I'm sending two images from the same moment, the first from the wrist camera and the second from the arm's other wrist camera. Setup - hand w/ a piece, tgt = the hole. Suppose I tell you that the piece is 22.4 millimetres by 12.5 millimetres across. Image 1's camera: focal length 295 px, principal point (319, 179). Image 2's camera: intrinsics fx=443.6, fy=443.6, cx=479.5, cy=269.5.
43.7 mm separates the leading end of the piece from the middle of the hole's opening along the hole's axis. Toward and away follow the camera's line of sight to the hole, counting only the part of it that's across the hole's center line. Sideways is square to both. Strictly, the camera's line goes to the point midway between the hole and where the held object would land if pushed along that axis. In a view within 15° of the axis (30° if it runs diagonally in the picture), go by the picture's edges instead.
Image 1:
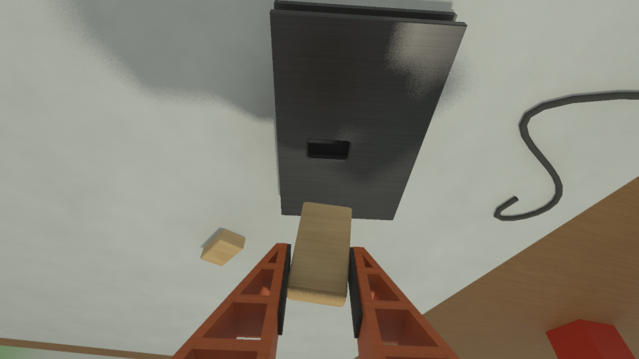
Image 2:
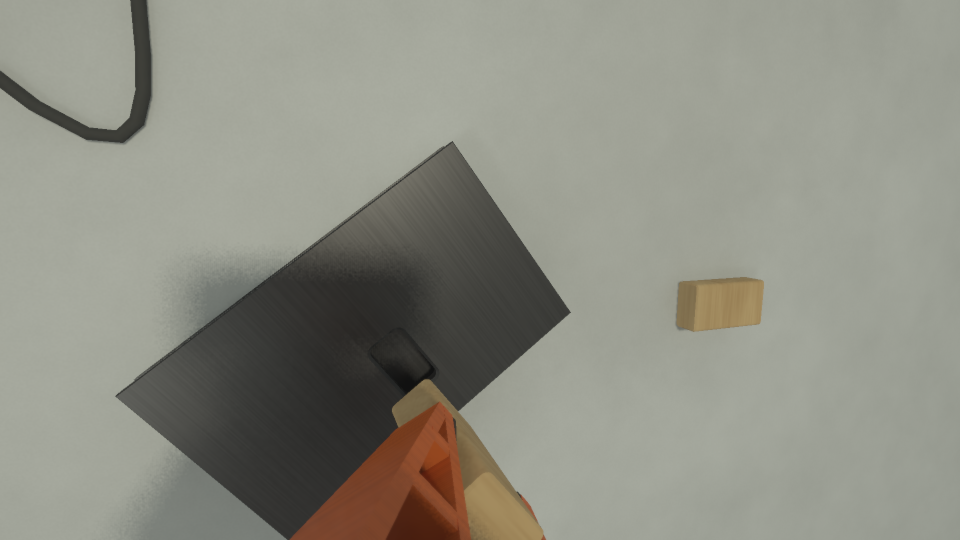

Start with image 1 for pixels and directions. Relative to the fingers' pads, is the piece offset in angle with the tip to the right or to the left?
Right
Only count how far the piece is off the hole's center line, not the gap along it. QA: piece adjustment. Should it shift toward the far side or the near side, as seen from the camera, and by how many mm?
Near side, 1.0 mm
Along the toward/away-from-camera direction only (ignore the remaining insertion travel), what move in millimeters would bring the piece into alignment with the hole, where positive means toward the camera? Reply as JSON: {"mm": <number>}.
{"mm": 1.0}
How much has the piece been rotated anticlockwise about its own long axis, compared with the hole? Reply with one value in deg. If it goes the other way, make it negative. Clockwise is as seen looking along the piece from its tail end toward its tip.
-0.4
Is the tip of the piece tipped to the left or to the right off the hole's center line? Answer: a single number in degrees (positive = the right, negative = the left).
+5.8
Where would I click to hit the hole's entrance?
(328, 150)
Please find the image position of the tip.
(326, 211)
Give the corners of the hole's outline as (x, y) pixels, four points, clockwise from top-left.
(307, 140), (350, 142), (347, 161), (307, 158)
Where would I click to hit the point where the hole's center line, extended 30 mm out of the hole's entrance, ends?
(328, 189)
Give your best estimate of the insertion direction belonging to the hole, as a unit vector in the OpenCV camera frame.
[0.02, -0.71, 0.71]
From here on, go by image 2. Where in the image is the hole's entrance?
(404, 363)
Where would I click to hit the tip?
(432, 418)
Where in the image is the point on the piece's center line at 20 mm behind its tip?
(457, 463)
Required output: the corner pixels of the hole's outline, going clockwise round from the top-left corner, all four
(367, 353), (399, 327), (439, 374), (409, 399)
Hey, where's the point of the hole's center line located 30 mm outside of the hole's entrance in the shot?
(419, 398)
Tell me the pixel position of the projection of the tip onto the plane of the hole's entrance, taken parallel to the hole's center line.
(407, 363)
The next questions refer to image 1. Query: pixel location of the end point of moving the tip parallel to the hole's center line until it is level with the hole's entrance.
(326, 152)
